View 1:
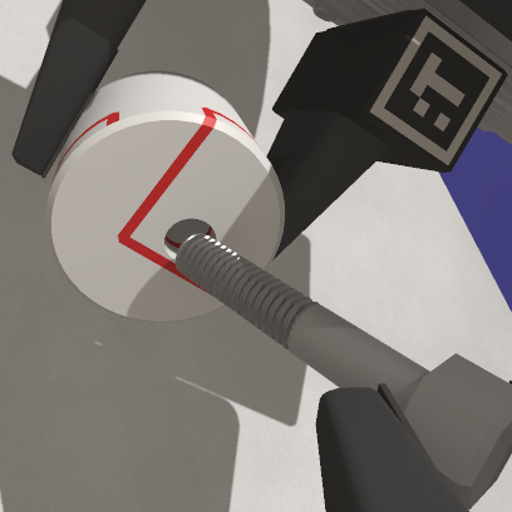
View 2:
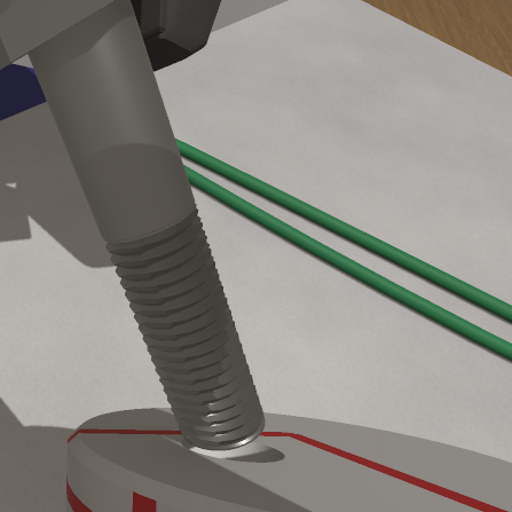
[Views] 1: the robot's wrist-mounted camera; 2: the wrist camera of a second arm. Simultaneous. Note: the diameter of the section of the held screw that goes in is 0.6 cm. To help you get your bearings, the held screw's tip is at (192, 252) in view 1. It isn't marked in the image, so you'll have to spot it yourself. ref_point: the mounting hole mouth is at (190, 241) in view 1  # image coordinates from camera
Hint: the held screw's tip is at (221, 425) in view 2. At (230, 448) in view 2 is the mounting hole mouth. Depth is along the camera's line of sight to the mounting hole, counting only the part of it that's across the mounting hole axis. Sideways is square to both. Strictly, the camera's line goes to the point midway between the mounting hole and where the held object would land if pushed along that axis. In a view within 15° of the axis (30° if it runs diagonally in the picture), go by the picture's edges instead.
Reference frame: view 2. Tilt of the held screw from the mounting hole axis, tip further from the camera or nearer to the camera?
further

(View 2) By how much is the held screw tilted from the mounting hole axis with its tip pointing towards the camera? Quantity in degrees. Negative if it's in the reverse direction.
-31

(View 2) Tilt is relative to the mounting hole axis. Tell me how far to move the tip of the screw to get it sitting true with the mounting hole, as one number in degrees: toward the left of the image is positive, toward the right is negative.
15°
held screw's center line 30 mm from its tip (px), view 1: (422, 406)
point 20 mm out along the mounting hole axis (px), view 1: (214, 348)
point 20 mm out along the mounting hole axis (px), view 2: (242, 181)
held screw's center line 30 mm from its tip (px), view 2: (77, 29)
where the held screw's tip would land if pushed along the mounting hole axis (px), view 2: (220, 446)
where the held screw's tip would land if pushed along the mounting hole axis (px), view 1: (190, 246)

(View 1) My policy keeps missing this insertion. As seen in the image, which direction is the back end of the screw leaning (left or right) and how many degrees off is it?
Right, 33 degrees

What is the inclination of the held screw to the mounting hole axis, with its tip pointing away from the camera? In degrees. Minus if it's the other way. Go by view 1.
-10

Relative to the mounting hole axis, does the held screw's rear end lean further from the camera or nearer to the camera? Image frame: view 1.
further
